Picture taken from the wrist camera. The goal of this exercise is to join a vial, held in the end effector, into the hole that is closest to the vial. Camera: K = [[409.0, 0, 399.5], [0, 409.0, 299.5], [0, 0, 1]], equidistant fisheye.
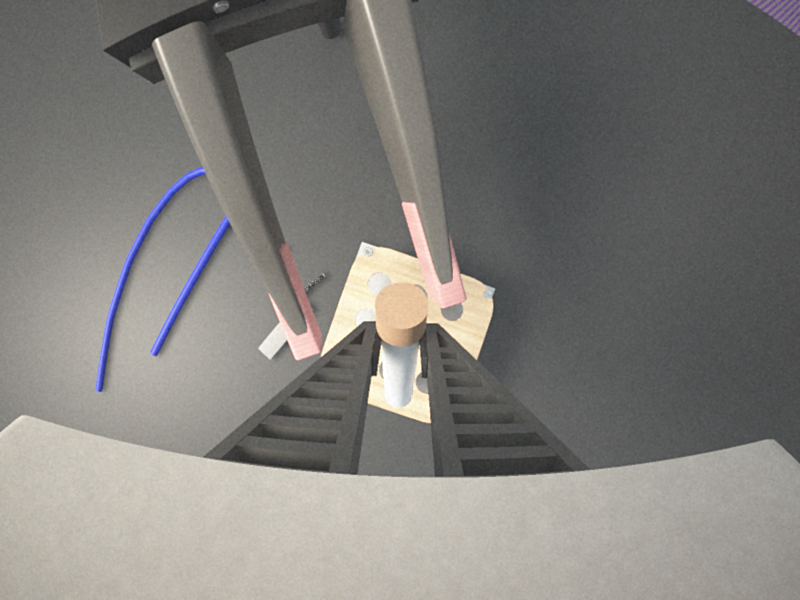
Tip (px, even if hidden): (398, 395)
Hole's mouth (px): (390, 369)
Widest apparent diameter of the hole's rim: 24 px
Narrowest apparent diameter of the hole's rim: 24 px
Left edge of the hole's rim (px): (378, 369)
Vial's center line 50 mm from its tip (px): (400, 344)
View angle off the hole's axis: 7°
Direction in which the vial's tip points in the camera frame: [-0.01, 0.52, 0.86]
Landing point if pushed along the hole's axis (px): (397, 379)
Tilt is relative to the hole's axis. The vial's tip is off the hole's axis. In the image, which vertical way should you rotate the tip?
Up
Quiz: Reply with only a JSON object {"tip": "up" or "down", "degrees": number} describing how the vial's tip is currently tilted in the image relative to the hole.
{"tip": "down", "degrees": 28}
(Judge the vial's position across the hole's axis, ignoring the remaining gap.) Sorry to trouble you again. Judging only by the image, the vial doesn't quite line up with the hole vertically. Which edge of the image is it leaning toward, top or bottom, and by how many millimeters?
Bottom, 5.4 mm
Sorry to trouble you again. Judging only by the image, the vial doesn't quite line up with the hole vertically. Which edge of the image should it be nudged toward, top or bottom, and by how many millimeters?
Top, 5.4 mm
